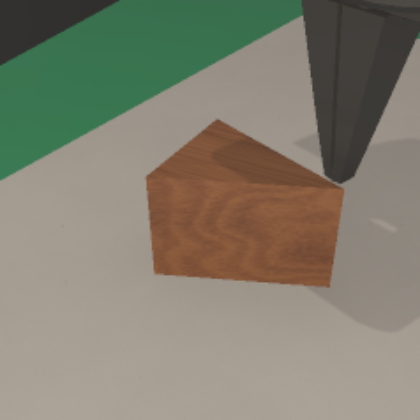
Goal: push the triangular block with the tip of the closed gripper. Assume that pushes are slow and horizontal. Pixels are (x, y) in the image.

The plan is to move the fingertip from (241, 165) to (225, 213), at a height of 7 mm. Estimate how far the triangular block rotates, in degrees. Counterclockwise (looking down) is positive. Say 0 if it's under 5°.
16
